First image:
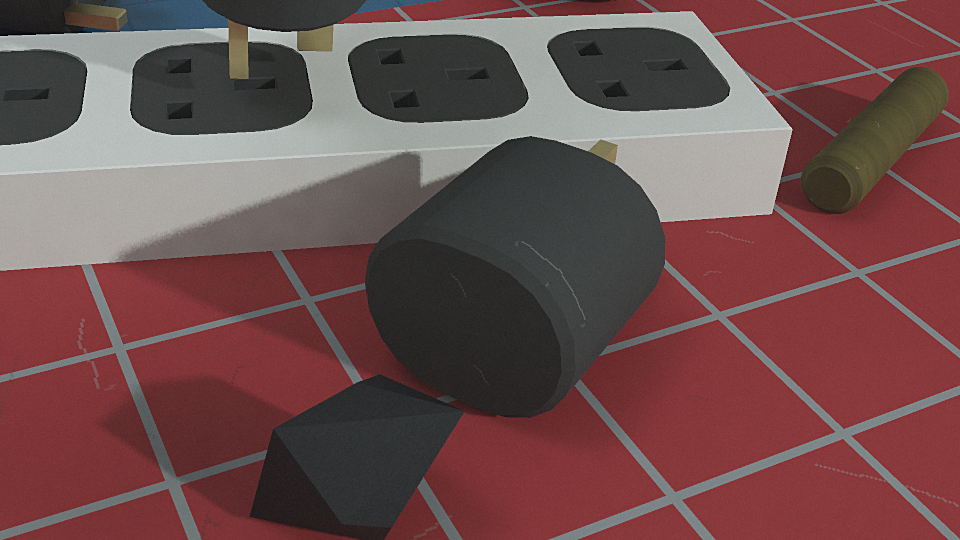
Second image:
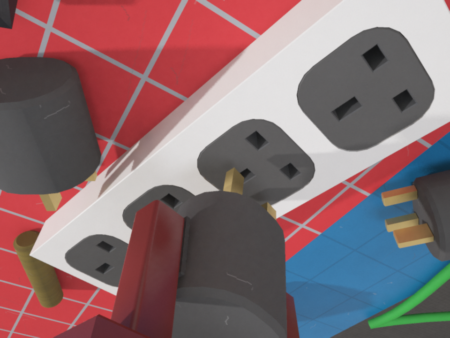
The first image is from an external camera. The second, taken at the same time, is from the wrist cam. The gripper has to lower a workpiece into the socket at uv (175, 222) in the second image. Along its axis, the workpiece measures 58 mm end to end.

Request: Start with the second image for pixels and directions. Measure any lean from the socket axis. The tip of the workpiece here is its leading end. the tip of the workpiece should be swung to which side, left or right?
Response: left

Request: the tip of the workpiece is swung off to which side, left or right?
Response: right

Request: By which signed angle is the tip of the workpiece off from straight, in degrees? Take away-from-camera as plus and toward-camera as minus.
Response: +3°

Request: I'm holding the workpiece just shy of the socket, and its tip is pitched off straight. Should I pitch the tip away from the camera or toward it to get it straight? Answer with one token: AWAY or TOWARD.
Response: TOWARD

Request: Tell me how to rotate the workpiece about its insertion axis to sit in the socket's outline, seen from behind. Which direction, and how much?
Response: Counterclockwise, 3 degrees

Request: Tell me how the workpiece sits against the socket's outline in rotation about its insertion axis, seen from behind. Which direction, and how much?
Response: Clockwise, 3 degrees

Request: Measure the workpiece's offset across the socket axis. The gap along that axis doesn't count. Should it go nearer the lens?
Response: No

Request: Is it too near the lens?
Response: Yes

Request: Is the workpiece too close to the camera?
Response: Yes.

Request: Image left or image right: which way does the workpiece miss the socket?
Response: Image right
